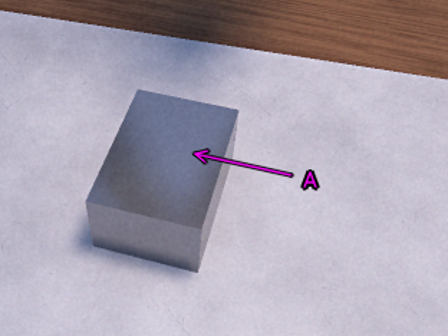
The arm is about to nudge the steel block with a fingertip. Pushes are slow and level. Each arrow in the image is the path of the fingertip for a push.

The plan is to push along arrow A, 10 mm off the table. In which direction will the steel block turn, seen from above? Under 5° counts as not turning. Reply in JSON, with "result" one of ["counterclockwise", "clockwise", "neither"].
{"result": "counterclockwise"}
